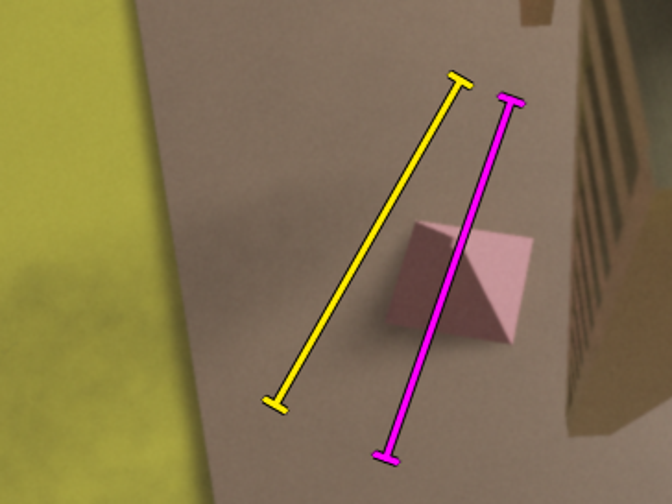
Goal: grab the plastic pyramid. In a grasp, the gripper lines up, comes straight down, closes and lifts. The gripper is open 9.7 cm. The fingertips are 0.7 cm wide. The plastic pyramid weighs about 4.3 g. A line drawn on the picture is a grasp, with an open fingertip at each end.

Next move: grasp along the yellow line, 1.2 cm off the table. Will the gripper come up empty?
Yes.
